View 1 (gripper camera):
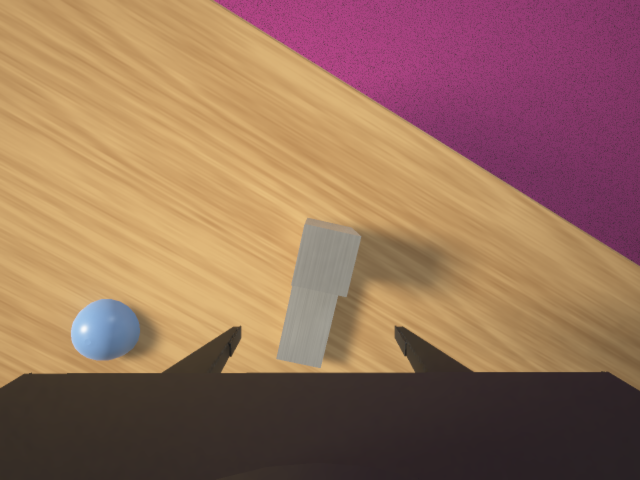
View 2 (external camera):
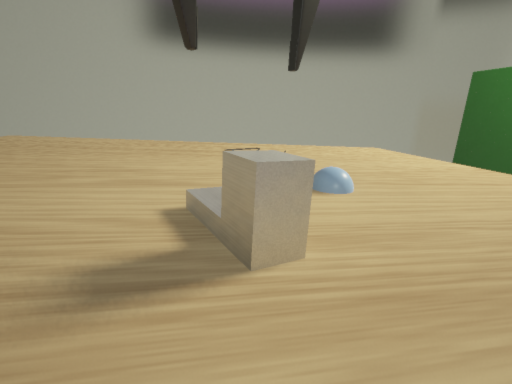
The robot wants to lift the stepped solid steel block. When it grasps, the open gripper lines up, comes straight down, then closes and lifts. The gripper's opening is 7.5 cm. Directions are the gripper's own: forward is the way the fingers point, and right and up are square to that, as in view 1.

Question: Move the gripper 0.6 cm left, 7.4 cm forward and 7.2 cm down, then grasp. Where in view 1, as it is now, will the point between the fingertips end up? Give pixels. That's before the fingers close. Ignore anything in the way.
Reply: [310, 381]

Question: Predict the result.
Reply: The fingers miss it, and close on air.
